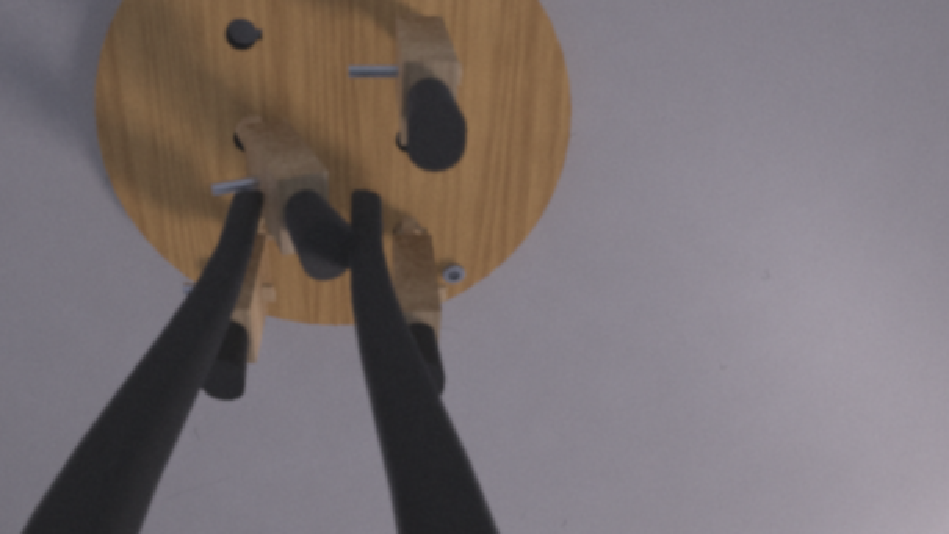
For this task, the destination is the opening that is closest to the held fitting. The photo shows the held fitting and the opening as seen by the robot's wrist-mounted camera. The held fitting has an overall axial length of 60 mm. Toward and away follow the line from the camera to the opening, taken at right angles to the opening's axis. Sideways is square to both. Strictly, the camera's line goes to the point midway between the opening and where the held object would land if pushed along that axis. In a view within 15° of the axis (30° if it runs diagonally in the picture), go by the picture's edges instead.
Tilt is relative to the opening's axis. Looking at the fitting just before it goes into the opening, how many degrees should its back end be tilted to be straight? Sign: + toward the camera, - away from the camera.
-12°
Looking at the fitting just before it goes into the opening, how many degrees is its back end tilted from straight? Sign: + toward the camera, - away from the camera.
+12°
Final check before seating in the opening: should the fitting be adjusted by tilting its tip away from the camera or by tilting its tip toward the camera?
It should be adjusted by tilting its tip 12° toward the camera.
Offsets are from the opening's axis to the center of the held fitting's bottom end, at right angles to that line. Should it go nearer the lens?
No
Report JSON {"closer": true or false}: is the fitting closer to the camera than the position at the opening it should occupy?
{"closer": true}
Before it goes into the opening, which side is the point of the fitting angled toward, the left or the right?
It's angled toward the left.
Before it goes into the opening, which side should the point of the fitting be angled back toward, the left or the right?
It should be angled back toward the right.
